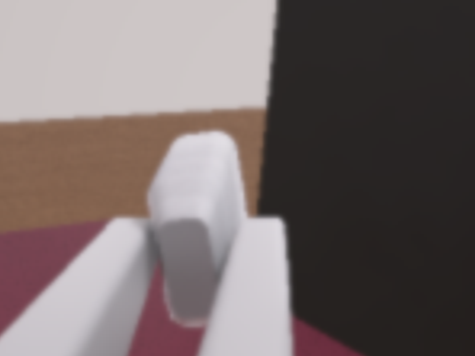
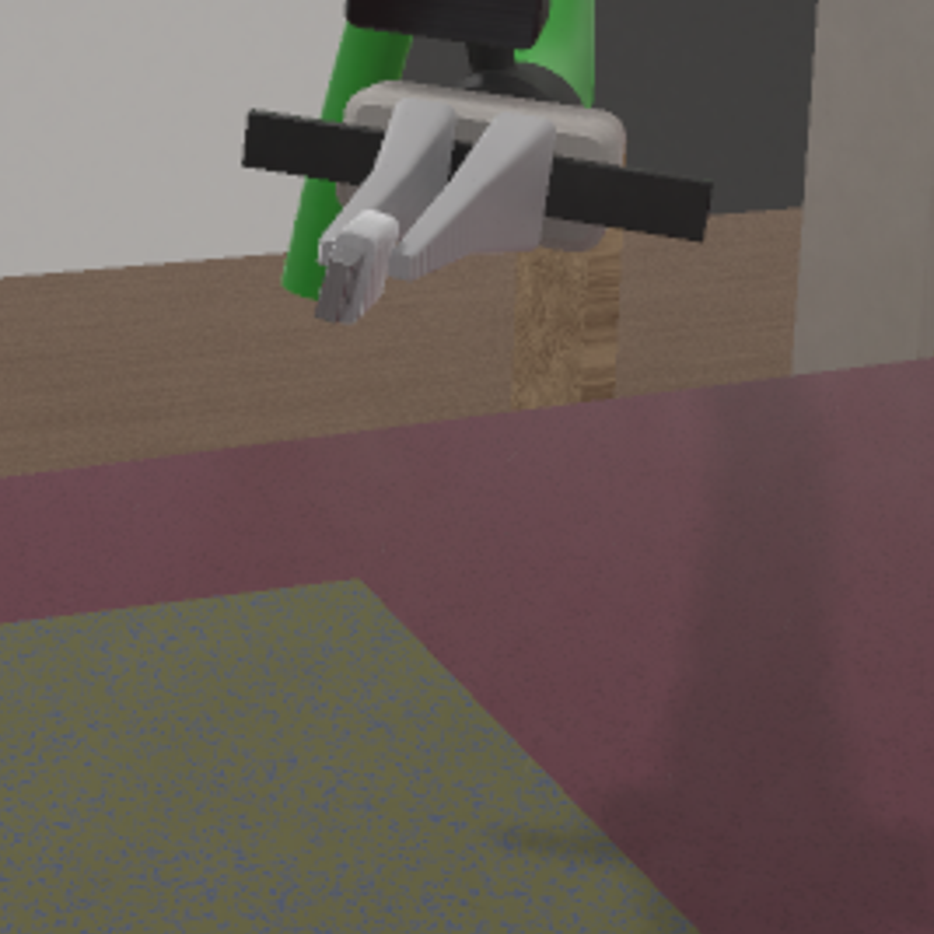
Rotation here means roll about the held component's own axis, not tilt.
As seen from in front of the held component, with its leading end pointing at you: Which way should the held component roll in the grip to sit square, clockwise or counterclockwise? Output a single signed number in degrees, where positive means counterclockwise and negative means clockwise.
8
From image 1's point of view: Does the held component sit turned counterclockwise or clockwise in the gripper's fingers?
Counterclockwise
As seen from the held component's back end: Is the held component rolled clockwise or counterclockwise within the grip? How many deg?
8° counterclockwise
